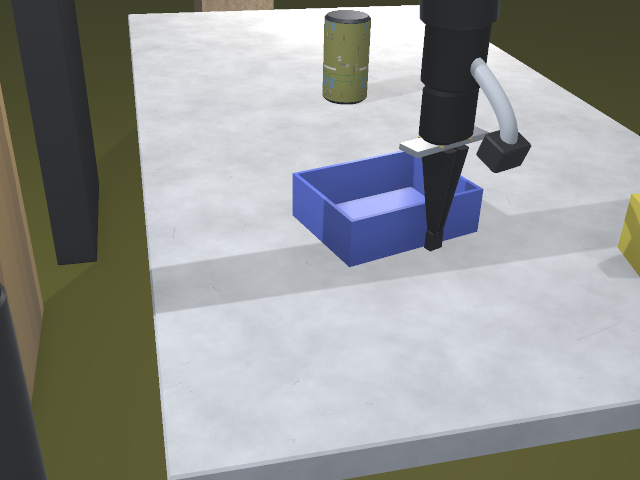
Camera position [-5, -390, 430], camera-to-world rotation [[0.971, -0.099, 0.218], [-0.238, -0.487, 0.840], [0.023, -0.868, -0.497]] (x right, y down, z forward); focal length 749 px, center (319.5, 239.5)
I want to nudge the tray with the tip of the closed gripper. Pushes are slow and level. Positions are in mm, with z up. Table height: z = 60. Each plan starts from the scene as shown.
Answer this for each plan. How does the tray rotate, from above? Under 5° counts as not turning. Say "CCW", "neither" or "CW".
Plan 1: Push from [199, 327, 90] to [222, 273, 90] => neither
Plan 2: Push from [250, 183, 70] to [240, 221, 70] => neither
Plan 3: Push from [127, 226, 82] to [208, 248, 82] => neither
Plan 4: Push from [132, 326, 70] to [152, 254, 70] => CCW
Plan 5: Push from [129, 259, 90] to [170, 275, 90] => CW
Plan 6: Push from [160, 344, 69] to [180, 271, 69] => CCW
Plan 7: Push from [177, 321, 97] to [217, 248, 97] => CCW
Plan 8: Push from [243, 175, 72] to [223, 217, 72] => CW
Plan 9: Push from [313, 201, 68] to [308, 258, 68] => CCW
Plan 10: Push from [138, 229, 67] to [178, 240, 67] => neither
